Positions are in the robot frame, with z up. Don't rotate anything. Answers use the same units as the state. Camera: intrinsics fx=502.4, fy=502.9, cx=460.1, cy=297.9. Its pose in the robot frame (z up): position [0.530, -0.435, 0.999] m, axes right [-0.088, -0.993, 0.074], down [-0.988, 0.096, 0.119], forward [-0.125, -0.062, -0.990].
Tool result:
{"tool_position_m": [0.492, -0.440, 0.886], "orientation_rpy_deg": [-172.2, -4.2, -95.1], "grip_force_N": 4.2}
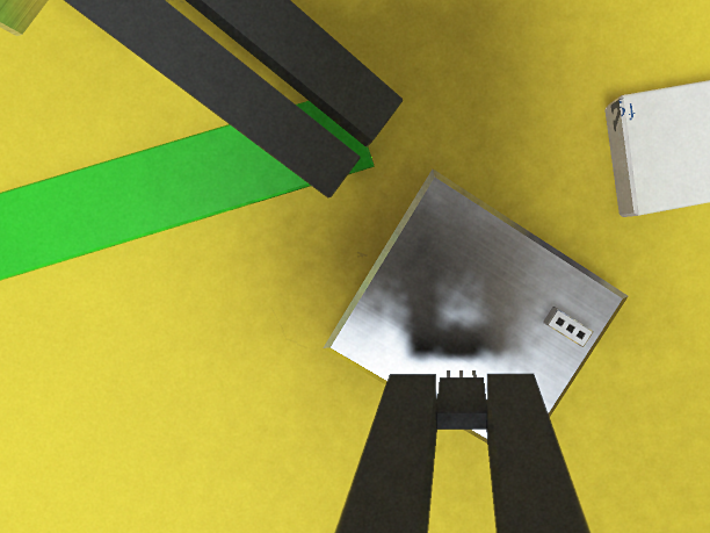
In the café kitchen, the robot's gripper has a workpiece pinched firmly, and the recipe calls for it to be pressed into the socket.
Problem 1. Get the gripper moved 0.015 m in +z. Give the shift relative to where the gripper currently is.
[0.000, 0.000, 0.015]
